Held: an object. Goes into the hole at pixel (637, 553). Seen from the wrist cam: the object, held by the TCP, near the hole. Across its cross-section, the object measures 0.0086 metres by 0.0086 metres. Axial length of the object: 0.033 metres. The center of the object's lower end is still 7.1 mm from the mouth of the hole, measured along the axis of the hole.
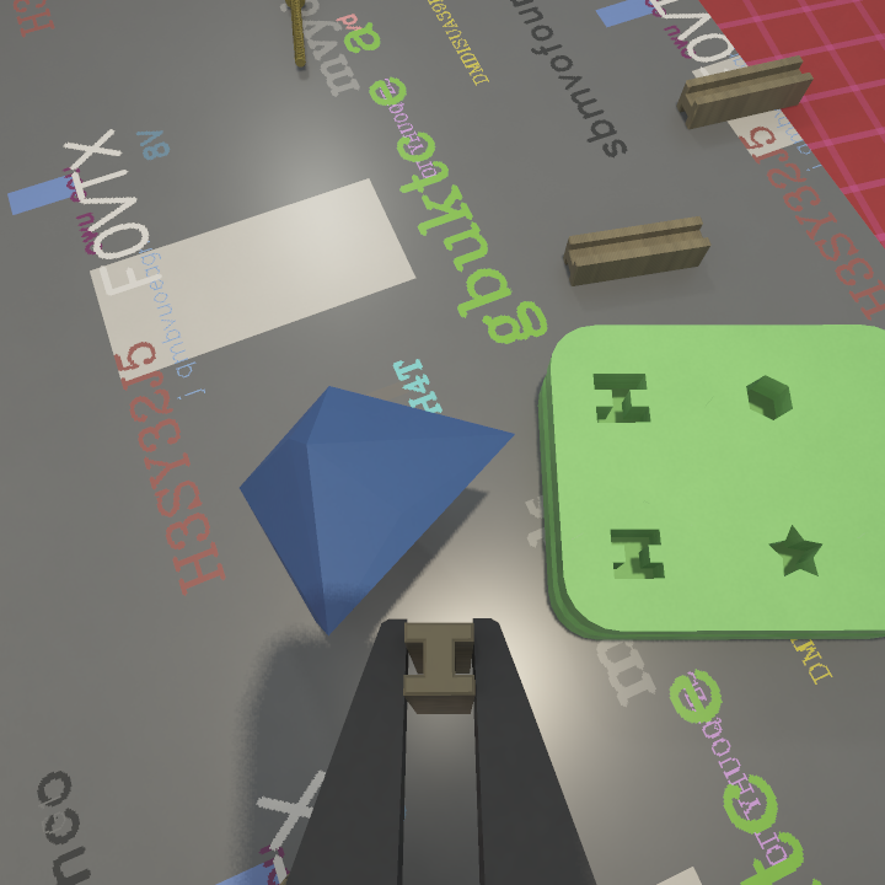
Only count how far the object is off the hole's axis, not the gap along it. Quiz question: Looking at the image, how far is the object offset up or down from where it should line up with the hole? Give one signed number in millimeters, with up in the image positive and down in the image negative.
-23.4 mm
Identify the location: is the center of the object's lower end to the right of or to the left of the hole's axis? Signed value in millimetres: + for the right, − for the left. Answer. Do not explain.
-35.8
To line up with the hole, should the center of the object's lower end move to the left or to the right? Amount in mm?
right, 35.8 mm
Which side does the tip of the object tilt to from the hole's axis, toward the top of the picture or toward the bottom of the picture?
down
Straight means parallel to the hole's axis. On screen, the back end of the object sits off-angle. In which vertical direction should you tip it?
Down
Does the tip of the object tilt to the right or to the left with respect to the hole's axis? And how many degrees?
right, 1 degree
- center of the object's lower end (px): (443, 686)
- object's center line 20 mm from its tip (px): (441, 671)
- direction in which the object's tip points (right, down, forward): [0.02, 0.42, 0.91]
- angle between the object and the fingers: 70 degrees
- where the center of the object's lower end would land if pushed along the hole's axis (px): (443, 687)
